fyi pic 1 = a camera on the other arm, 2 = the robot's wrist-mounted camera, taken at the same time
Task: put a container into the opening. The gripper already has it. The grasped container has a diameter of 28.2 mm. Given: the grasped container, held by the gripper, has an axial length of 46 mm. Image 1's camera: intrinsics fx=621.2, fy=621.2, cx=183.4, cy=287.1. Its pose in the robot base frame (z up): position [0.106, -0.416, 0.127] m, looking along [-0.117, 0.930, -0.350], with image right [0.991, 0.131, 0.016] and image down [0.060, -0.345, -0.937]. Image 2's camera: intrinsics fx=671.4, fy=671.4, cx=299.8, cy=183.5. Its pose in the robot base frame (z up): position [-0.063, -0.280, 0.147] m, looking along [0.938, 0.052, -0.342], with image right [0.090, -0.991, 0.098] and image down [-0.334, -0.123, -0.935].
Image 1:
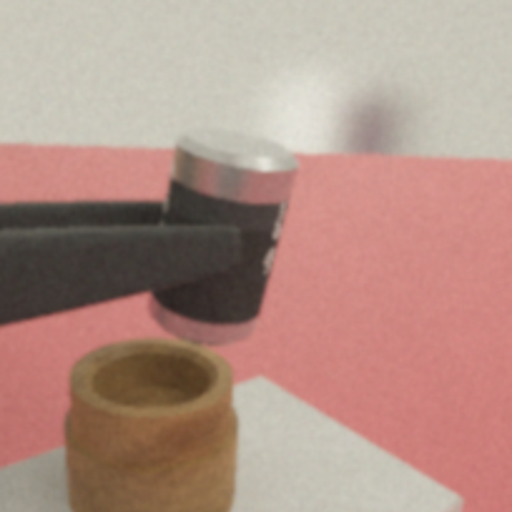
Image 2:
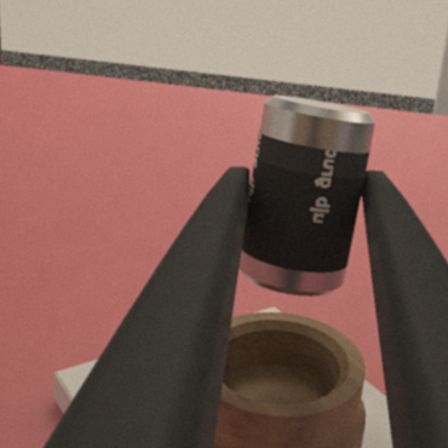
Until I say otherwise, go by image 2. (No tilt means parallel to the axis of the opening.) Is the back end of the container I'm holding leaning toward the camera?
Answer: No.
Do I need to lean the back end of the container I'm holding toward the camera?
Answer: Yes.
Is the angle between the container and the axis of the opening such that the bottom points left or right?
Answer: Left
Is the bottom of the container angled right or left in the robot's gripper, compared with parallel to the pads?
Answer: Left
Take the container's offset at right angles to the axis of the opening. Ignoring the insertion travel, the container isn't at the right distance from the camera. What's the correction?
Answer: Bring it closer to the camera.
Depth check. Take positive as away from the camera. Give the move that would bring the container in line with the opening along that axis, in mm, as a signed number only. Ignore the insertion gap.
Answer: -13
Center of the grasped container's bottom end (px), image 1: [200, 320]
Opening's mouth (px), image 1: [151, 372]
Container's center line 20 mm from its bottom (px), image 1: [216, 248]
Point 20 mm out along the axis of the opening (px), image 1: [151, 302]
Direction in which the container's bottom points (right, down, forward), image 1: [-0.17, 0.89, 0.42]
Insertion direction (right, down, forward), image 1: [-0.02, 0.94, 0.35]
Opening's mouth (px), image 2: [279, 358]
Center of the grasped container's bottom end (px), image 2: [289, 278]
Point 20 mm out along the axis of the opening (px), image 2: [286, 287]
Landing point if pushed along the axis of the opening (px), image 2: [284, 330]
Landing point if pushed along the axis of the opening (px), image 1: [199, 375]
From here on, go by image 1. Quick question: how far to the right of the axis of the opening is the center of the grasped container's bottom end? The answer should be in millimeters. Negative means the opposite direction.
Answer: 13
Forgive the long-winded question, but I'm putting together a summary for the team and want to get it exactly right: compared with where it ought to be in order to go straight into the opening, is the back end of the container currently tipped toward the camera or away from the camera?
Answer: Toward
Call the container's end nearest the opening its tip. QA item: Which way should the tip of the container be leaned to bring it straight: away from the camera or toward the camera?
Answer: The tip should be leaned 5° toward the camera.
